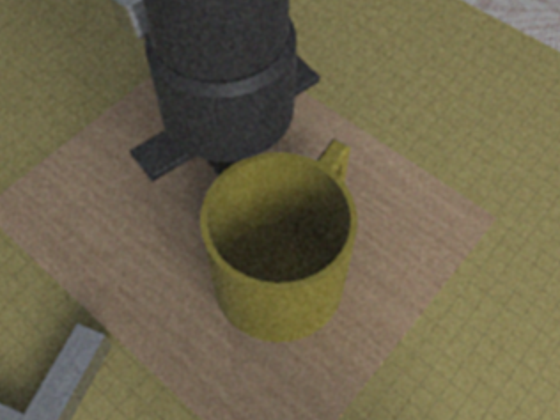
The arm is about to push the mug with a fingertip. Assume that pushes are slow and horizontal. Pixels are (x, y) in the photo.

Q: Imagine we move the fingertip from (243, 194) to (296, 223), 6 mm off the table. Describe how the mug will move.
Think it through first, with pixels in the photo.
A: In the photo, it goes mostly right.
The center of mass is at (284, 248). Projected to the push's height, it's at (283, 267).
The push's line passes above the center of mass.
Pushing right, above the center of mass, turns it clockwise.
Answer: It slides, and turns clockwise by about 15° (seen from above).
